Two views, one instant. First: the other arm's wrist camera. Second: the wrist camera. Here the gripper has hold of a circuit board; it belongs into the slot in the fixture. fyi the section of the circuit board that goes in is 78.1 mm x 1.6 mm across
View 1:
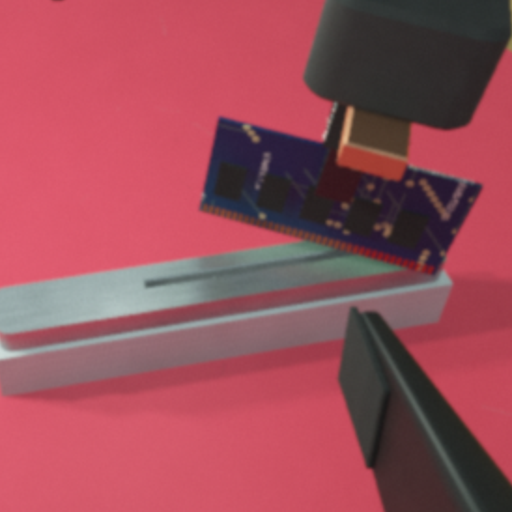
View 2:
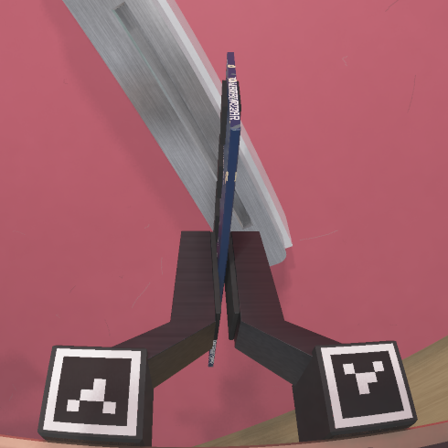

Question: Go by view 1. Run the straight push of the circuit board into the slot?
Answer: Not yet. Tilt the circuit board's rear end 6° to the left, pivoting on its leading end. Twist it 29° anticlockwise, as seen from its rear end. Move the circuit board 15 mm to the left and 8 mm toward the viewer. Then guide it straight in.

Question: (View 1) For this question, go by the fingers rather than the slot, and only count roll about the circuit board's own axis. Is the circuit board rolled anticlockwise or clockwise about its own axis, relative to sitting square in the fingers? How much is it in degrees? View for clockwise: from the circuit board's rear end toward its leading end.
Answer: 0°

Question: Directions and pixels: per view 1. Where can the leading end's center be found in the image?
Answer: (314, 241)

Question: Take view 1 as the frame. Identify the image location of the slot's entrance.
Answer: (263, 265)

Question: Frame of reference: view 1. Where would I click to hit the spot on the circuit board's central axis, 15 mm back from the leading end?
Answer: (326, 209)

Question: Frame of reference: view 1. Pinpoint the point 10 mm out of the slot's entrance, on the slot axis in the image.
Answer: (267, 243)

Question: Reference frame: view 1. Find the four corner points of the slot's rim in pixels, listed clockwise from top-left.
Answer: (145, 280), (375, 244), (378, 250), (147, 287)

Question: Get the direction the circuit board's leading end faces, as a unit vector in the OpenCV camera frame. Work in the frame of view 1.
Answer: [-0.07, 0.67, 0.74]

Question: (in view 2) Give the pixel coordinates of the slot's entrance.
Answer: (192, 126)

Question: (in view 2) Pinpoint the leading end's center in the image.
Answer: (221, 181)

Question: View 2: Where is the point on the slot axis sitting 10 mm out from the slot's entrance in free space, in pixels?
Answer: (190, 141)

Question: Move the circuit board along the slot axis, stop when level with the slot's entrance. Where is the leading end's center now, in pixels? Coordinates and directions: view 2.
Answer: (221, 170)

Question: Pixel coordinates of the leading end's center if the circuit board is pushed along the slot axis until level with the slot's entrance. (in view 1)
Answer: (311, 255)

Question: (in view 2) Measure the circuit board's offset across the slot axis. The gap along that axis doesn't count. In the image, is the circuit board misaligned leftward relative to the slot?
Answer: No

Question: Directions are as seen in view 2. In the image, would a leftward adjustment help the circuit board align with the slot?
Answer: Yes
